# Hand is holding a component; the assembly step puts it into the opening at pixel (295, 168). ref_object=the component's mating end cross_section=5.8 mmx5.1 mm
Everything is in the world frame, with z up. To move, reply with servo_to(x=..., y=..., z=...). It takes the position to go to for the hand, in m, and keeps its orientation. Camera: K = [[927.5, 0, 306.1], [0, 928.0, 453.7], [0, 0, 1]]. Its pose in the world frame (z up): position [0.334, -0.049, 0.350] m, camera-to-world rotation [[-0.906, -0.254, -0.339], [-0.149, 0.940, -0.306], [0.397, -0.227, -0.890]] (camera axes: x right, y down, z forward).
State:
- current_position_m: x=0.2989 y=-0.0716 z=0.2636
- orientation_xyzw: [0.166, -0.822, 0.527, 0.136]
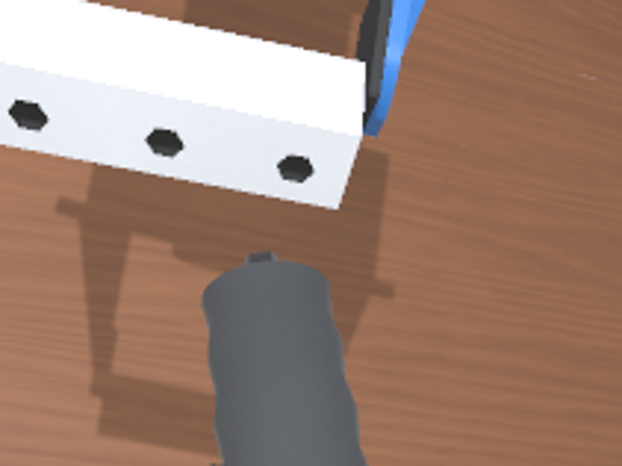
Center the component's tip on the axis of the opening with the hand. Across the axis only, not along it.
servo_to(x=0.2926, y=-0.0700, z=0.2560)
